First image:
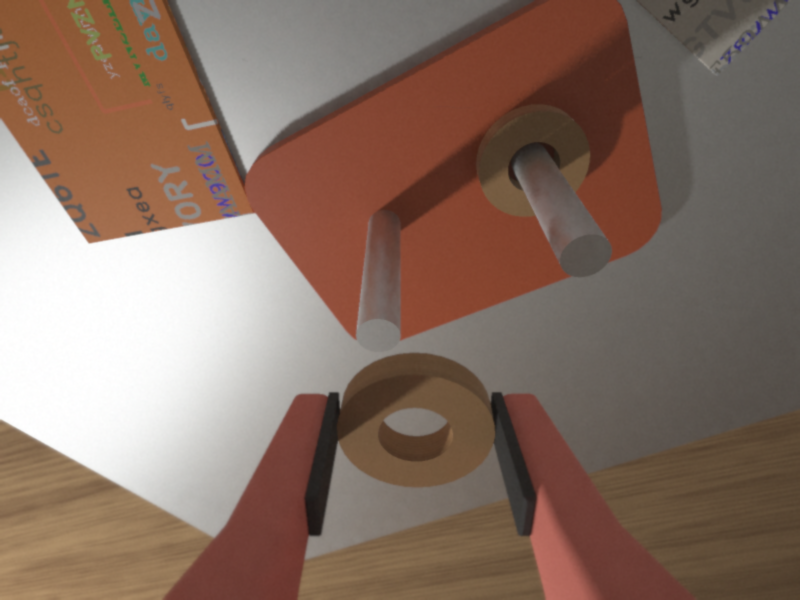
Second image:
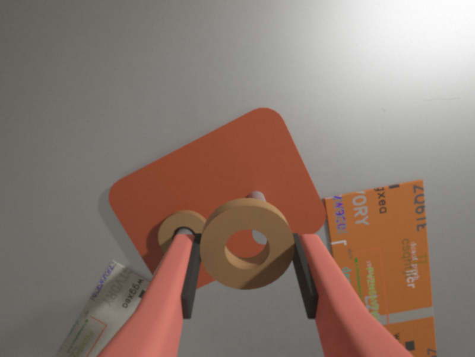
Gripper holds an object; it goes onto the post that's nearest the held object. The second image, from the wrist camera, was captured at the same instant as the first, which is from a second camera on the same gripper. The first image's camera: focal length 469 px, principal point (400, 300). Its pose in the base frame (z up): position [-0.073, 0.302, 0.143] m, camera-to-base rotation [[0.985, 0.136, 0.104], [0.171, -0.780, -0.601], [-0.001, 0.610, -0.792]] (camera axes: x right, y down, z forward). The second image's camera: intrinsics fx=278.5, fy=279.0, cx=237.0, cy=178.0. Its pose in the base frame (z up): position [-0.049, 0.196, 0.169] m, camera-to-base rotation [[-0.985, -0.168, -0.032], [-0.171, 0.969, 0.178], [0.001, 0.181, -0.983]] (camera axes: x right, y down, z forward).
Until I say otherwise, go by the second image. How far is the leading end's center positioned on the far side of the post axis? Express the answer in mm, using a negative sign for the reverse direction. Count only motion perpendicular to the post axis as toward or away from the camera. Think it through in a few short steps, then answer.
The second image: leading end at (246, 239), post at (264, 232)
The first image: leading end at (415, 410), post at (378, 336)
Let g be the gap along the axis, d the offset away from the second image's camera, and s the offset to the right in the second image
s ≈ -6.9 mm
In the second image it looks 0.6 mm out along the axis: 0.38 g + 0.92 d + 0.08 s = 0.6
In the first image it looks 14.2 mm out along the axis: 0.67 g - 0.72 d + 0.18 s = 14.2
Solving: g = 16.9 mm, d = -5.7 mm
=> -5.7
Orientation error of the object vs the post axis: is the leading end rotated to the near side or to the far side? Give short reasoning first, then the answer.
If it were straight, the object would be seen about 23° from end-on
It's seen about 30° from end-on
Its back end leans 30 - 23 = 7° to the far side, so its leading end points to the near side
=> Near side
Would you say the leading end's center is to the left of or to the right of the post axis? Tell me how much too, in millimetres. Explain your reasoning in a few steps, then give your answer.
Leading end at (246, 239), post at (264, 232)
Gap along the axis ≈ 16.9 mm
Pushed straight on, it lands at (244, 221)
Its miss has a component of 17.8 px left
Scale that way ≈ 2.58 px/mm
Offset = 17.8 / 2.58 = 6.9 mm
=> Left, 6.9 mm
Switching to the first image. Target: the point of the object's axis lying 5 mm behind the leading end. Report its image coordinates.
(415, 430)
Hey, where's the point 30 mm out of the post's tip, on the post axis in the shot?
(371, 456)
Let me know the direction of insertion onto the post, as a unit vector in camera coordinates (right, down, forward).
[0.00, -0.61, 0.79]
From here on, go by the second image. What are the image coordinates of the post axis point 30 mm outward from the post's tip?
(274, 272)
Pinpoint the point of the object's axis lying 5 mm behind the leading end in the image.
(247, 247)
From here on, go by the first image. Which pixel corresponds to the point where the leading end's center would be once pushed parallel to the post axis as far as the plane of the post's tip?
(413, 350)
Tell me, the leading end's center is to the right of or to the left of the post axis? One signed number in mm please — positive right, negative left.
7.9
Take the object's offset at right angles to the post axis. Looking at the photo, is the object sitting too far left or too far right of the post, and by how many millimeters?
Too far right, 7.9 mm
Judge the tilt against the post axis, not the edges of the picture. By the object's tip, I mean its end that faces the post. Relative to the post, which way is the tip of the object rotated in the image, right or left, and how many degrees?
Right, 2 degrees
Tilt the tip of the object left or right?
Left
